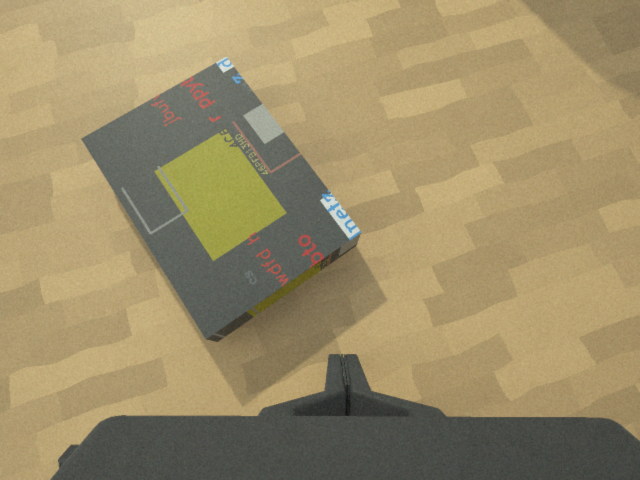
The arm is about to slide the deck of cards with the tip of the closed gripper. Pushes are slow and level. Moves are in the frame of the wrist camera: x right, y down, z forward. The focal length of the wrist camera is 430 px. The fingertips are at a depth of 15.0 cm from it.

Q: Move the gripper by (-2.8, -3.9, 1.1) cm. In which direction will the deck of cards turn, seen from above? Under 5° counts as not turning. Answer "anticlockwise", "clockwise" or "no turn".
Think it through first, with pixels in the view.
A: The push goes from (342, 370) to (265, 256).
In the view, it goes mostly up.
The center of mass is at (222, 193).
The push's line passes through the center of mass.
Pushing up, through the center of mass, slides it with almost no turn.
Answer: no turn

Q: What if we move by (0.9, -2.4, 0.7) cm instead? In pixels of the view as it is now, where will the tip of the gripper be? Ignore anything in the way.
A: (365, 299)

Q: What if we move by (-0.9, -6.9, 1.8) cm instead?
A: (316, 178)

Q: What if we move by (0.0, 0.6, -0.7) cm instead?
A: (343, 393)

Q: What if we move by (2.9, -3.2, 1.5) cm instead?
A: (415, 276)

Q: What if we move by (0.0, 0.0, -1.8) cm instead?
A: (345, 387)
